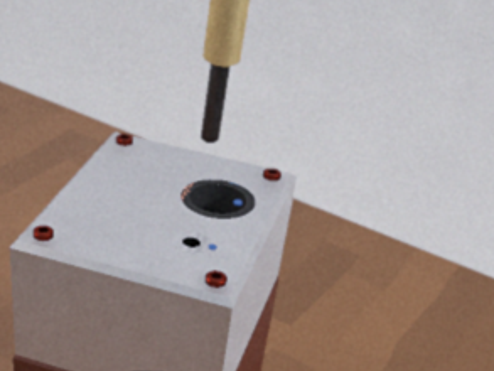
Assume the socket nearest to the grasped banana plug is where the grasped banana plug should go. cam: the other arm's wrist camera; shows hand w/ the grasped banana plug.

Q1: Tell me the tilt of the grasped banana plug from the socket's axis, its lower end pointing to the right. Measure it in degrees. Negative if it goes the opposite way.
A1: -1.6
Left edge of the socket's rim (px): (181, 241)
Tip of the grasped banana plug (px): (209, 140)
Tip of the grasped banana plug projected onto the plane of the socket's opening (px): (198, 237)
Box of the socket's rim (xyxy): [181, 237, 200, 247]
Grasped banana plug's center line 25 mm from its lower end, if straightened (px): (223, 19)
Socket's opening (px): (191, 242)
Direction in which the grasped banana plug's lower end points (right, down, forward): [-0.09, 0.73, 0.68]

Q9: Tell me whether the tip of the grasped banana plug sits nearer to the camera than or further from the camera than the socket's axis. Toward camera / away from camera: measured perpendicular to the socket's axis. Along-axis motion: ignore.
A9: Further
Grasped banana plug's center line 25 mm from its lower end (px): (226, 21)

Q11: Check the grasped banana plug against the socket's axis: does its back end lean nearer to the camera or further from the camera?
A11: Nearer
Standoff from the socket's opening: 24.1 mm
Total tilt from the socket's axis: 3.2°
